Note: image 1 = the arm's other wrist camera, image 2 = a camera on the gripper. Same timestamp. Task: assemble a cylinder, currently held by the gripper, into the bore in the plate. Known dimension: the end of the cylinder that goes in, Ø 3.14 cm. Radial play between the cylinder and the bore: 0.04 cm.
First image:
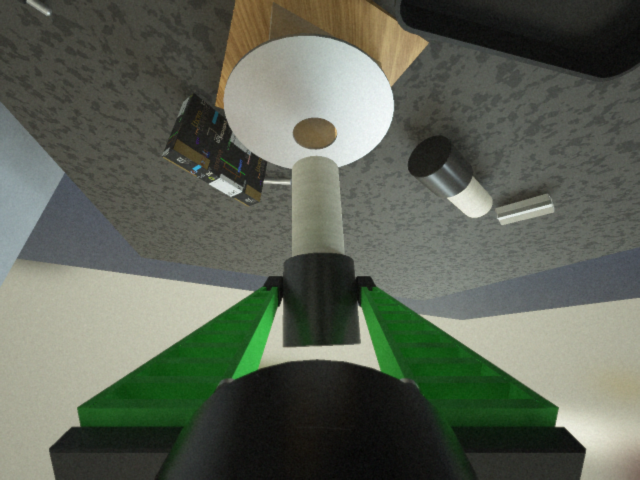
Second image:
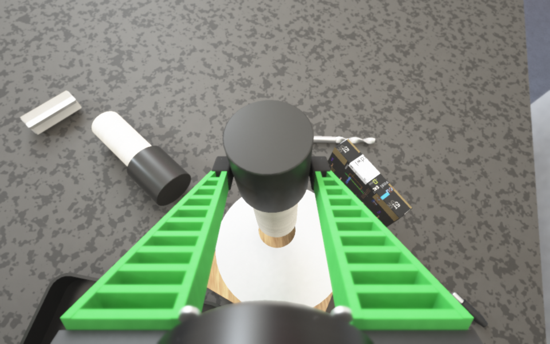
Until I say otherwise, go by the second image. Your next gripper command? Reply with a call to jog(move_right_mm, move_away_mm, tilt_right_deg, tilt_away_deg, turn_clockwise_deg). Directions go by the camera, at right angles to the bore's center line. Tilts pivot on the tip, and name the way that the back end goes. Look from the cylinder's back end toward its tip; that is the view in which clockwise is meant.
jog(0.1, 0.2, 2, 0, 0)
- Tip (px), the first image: (315, 170)
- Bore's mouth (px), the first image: (314, 134)
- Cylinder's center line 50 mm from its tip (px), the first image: (317, 239)
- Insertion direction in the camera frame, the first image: [-0.01, -0.93, 0.37]
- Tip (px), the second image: (276, 217)
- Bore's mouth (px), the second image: (277, 229)
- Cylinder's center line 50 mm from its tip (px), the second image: (273, 190)
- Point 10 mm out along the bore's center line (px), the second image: (276, 225)
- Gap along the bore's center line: 30.9 mm
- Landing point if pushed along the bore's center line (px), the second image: (276, 229)
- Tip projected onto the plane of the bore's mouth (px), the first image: (315, 134)
